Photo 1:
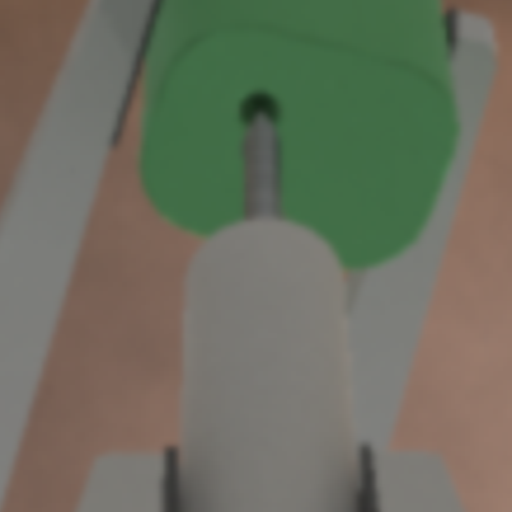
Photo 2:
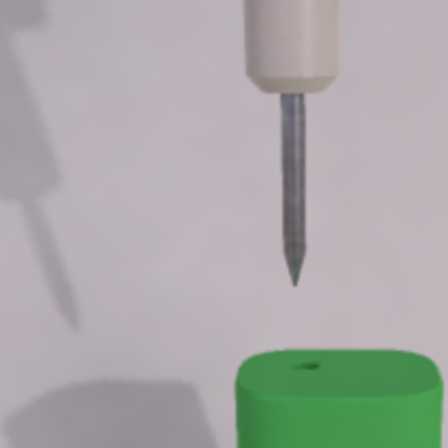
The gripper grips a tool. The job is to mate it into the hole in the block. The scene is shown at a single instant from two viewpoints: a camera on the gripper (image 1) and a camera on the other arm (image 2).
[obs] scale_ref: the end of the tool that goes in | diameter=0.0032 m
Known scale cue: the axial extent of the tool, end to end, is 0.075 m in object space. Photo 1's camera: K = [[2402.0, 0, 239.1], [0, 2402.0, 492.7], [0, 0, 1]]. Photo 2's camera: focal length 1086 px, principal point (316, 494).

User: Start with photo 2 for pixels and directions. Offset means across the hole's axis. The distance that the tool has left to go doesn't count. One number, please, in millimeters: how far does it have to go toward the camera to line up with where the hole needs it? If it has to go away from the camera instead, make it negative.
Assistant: +4.9 mm
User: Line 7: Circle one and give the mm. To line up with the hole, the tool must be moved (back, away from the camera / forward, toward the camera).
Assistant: Forward, toward the camera, 4.9 mm
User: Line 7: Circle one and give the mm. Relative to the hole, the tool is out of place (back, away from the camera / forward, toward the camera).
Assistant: Back, away from the camera, 4.9 mm
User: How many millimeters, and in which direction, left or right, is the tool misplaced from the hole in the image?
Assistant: 1.3 mm, left
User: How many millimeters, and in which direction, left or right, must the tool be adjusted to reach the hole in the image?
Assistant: 1.3 mm, right
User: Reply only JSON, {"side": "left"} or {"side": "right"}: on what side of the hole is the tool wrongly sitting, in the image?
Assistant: {"side": "left"}
